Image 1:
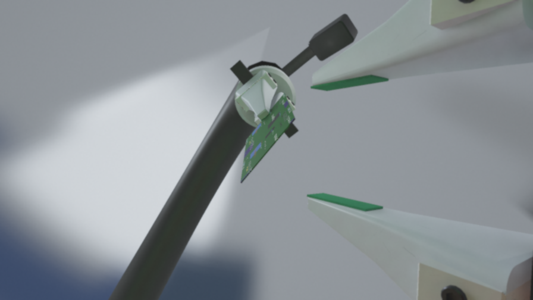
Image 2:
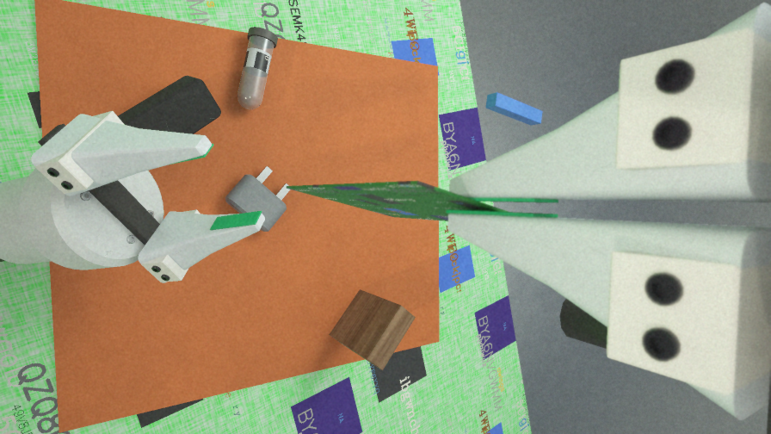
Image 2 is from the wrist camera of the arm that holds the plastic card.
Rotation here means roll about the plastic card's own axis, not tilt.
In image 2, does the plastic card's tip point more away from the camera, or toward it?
away
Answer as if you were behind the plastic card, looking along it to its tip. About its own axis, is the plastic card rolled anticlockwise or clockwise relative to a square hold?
clockwise
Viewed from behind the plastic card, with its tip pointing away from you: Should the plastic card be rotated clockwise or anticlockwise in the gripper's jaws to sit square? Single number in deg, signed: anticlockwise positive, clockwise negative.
+12.0
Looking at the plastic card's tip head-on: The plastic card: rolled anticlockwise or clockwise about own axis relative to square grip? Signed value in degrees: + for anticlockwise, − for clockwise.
+12.0
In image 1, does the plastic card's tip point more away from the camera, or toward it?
toward
